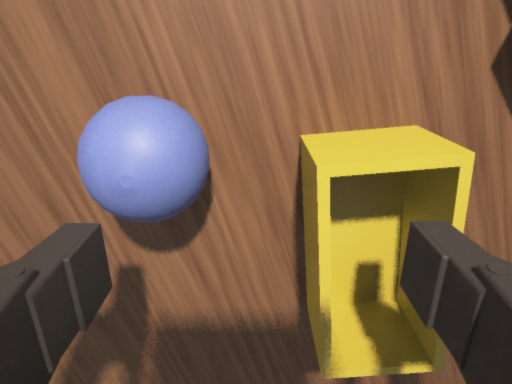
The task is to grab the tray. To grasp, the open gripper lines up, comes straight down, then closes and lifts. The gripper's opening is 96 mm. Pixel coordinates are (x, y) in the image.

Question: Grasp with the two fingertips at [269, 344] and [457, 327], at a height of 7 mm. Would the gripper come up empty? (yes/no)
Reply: yes
